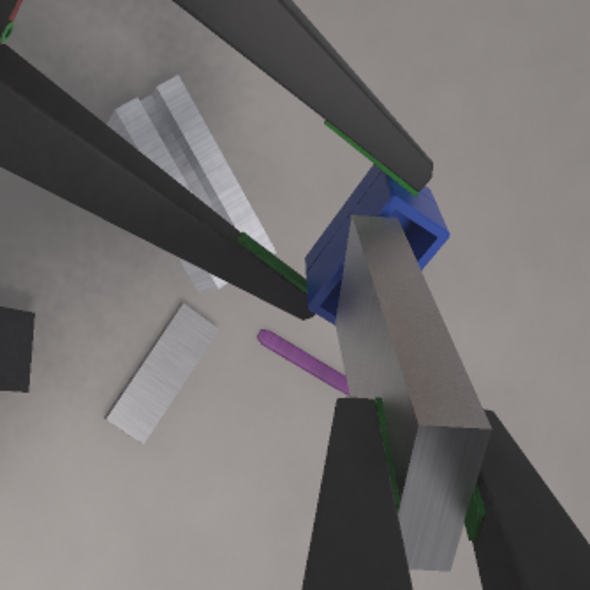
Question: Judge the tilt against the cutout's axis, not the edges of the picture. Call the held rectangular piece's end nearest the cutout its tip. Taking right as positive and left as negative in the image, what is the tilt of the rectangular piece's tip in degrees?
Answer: -2.4°
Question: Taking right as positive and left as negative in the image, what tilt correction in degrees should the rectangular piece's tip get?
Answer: 2.4°
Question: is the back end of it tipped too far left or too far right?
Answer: right
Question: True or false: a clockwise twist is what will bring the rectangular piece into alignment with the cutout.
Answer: True
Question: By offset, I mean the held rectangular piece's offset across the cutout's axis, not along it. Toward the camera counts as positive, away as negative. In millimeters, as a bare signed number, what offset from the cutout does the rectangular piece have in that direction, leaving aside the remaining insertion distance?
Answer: 2.5
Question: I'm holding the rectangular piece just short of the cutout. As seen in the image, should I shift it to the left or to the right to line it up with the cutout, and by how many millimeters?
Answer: To the right, 2.1 mm
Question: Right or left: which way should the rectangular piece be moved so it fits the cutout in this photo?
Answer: right
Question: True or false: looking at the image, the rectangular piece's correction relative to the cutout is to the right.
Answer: True
